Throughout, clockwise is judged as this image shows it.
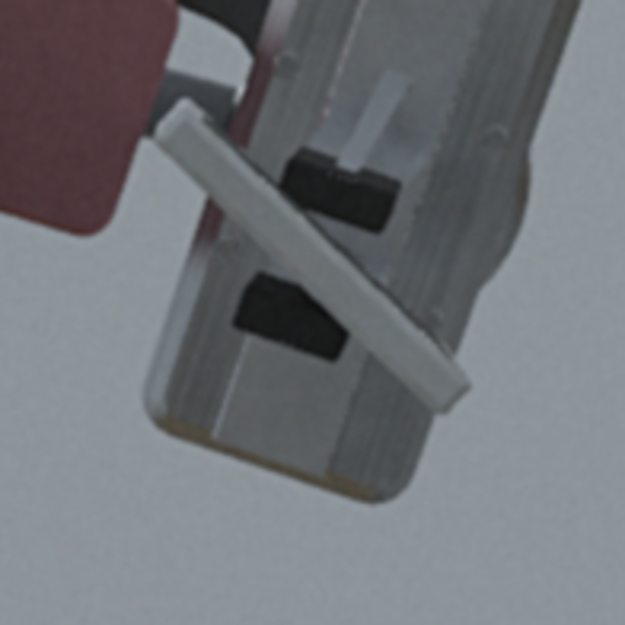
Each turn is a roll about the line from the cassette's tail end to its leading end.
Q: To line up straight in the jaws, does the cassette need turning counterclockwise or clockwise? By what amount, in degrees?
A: 24.9 deg counterclockwise
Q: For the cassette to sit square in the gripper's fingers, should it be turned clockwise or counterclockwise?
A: counterclockwise
